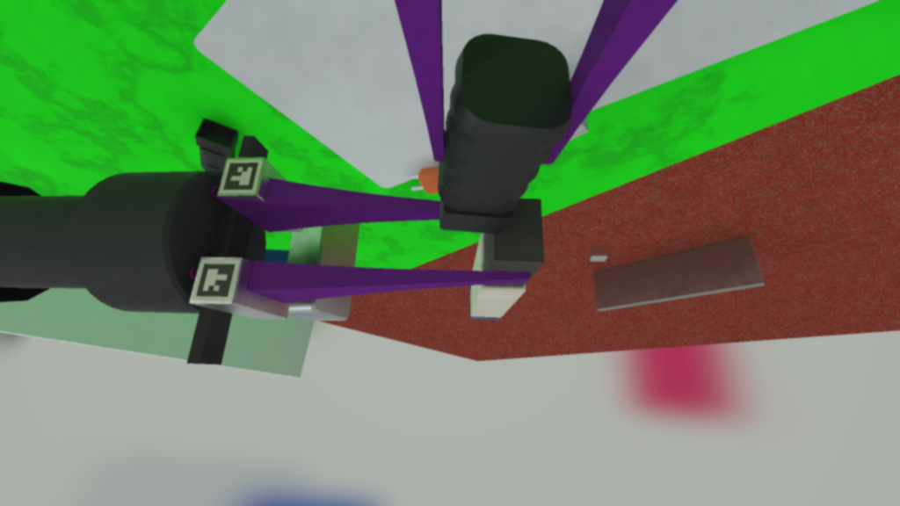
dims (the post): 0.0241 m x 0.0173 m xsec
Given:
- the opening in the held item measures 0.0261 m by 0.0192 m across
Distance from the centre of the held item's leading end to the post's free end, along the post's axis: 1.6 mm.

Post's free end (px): [518, 228]
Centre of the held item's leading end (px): [471, 195]
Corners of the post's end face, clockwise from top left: [493, 197], [541, 198], [544, 262], [493, 260]
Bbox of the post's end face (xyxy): [493, 197, 544, 262]
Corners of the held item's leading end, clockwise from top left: [442, 157], [500, 163], [502, 234], [438, 230]
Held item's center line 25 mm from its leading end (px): [486, 155]
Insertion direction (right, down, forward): [0.01, 0.31, 0.95]
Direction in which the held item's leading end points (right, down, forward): [-0.12, 0.32, 0.94]
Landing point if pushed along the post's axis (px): [471, 197]

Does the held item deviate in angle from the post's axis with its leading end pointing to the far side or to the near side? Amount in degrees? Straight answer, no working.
2° to the near side

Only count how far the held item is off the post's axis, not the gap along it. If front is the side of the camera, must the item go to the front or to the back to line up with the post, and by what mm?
To the front, 7.3 mm.

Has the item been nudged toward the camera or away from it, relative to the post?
Away from it

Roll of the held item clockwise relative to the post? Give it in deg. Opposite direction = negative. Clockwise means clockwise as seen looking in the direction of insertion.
0

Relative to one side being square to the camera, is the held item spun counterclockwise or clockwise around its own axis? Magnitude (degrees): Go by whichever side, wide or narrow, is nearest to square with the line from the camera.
19° counterclockwise

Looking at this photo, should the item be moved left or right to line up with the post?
It should be moved right.

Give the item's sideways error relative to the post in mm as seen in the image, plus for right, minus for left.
-19.4 mm

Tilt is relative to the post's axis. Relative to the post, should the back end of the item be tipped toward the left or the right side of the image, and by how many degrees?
Toward the left side, 7 degrees
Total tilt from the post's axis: 7°
